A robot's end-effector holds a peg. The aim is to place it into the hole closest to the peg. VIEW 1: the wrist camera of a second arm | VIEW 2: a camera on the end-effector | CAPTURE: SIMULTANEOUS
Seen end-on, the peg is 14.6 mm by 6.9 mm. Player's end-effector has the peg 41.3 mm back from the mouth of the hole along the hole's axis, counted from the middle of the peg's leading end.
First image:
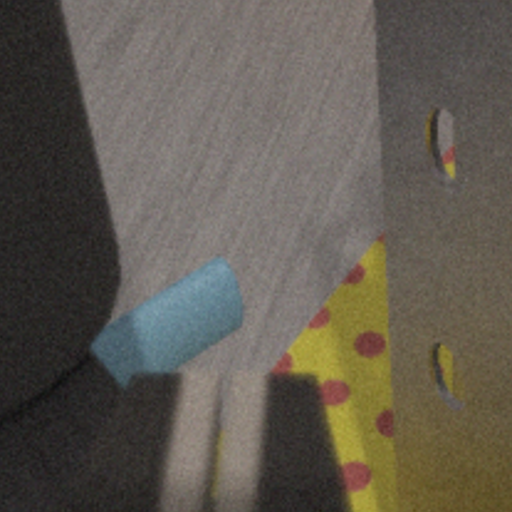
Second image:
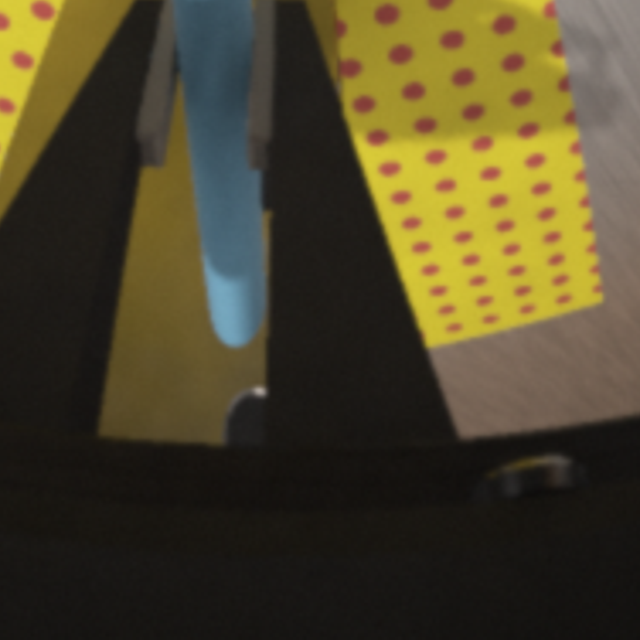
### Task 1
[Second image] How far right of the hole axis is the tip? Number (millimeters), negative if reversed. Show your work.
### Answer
Tip at (238, 300), hole at (253, 432)
Gap along the axis ≈ 41.3 mm
Pushed straight in, it lands at (250, 432)
Its miss has a component of 3.2 px left
Scale that way ≈ 6.24 px/mm
Offset = 3.2 / 6.24 = 0.5 mm
So: -0.5
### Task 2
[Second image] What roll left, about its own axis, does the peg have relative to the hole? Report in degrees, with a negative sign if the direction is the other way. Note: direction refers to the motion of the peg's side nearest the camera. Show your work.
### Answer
Across its tip, its midline runs from (214, 300) to (262, 301)
Matched to the hole, that would run from (214, 300) to (262, 301)
So it's rolled about 0°
So: 0
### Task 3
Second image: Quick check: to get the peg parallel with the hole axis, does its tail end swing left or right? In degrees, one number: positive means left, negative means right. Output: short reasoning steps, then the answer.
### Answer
Tip at (238, 300)
30 mm back along its center line: (223, 139)
If it were straight, that would be at (225, 139)
The difference has a component of 2.0 px left
At about 9.82 px/mm, that's 2.0 / 9.82 = 0.2 mm
Its tail end leans asin(0.2 / 30) = 0° that way
So: 0
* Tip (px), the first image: (230, 291)
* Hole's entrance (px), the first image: (446, 151)
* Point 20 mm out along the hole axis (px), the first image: (345, 215)
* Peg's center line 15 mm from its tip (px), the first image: (141, 348)
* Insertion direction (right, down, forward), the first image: [0.78, -0.45, 0.44]
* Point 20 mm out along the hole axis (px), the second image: (248, 378)
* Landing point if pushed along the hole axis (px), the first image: (448, 153)
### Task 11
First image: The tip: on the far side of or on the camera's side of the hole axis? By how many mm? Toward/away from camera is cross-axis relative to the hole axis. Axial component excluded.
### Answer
0.3 mm to the camera's side
